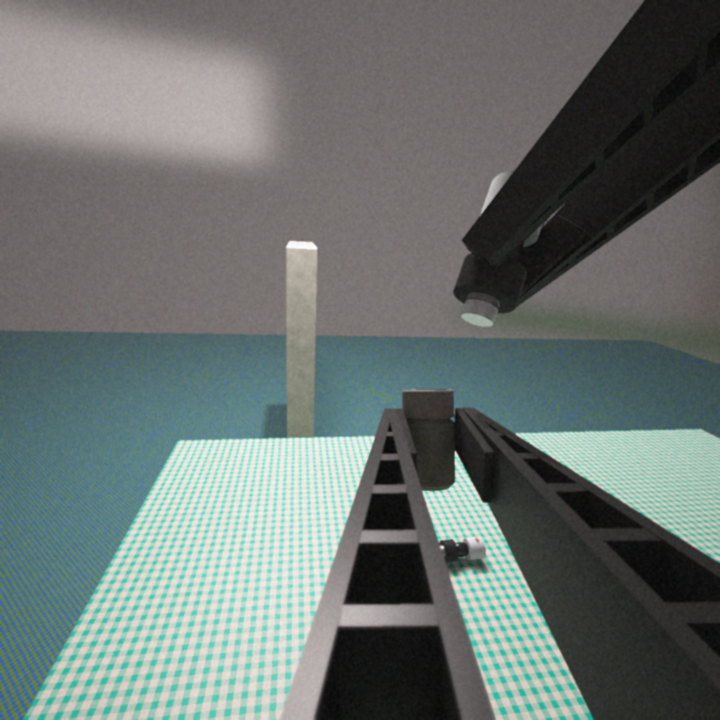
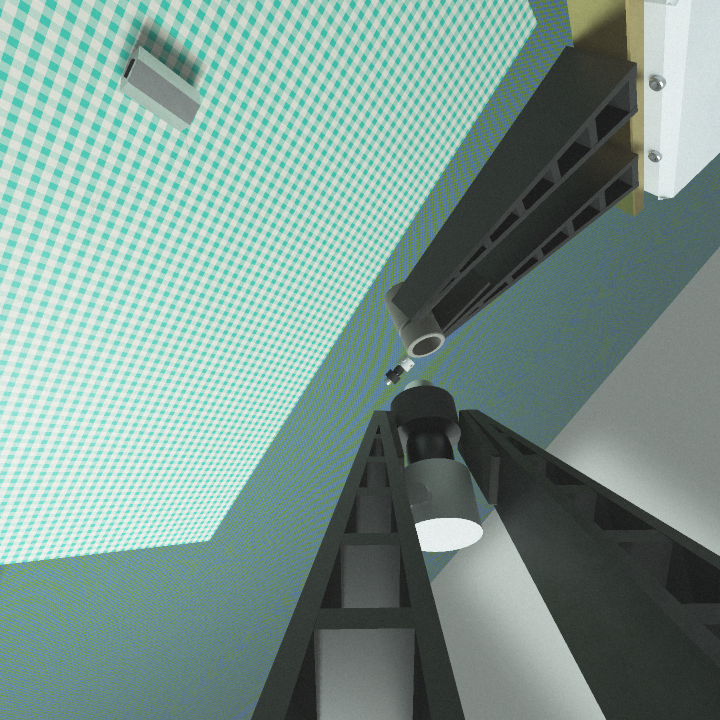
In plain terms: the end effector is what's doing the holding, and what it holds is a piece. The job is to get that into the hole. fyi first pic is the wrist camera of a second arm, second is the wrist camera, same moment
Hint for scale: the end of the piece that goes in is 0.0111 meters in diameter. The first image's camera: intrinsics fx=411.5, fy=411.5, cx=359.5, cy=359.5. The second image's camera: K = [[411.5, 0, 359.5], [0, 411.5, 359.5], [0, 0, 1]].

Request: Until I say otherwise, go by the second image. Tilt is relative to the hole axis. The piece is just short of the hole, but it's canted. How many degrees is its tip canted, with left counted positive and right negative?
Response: -11°
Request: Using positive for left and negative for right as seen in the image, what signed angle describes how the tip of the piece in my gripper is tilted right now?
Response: -11°
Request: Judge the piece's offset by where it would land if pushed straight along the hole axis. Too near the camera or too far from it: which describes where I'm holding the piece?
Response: Too near the camera.
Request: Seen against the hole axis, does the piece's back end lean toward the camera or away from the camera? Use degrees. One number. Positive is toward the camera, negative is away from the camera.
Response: 19
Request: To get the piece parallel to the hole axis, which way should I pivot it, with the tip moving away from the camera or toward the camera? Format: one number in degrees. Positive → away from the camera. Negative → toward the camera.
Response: -19
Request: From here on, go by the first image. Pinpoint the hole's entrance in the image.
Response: x=427, y=389
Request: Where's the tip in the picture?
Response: x=476, y=320
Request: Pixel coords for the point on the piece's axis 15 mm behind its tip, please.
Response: x=490, y=280
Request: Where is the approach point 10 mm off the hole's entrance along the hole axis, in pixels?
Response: x=426, y=358
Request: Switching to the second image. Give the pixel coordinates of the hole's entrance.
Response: x=426, y=346
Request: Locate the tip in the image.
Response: x=419, y=390
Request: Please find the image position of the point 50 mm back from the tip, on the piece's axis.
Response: x=441, y=533
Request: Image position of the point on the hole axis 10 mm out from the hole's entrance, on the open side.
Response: x=436, y=366
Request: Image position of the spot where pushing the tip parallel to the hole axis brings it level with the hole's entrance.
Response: x=396, y=337
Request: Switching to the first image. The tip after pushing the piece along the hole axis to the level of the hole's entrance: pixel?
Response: x=478, y=389
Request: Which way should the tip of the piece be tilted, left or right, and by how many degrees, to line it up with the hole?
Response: Right, 19 degrees
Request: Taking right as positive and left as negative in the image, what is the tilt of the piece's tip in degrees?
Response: -19°
